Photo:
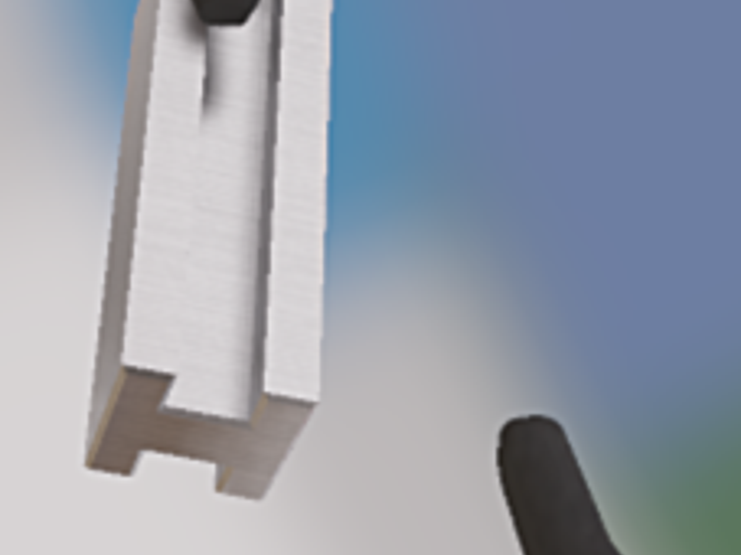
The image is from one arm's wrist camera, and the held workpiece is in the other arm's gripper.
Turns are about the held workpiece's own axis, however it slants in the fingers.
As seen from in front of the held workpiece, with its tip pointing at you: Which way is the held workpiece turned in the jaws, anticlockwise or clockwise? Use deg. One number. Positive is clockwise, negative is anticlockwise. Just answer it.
+5
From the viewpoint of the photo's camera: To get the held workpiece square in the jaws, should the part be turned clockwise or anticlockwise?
Anticlockwise
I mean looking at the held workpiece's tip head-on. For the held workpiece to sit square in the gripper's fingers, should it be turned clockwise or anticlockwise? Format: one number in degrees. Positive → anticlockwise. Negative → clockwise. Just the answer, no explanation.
+5
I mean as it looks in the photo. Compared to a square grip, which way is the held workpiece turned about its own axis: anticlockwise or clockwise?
Clockwise
